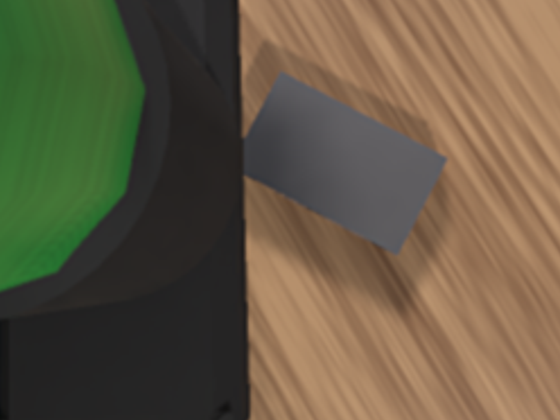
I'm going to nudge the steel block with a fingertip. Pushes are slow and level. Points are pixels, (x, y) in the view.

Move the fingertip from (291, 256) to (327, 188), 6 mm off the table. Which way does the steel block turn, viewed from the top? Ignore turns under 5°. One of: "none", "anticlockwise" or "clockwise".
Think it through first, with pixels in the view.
In the view, it goes mostly up.
The center of mass is at (339, 165).
The push's line passes through the center of mass.
Pushing up, through the center of mass, slides it with almost no turn.
Answer: none
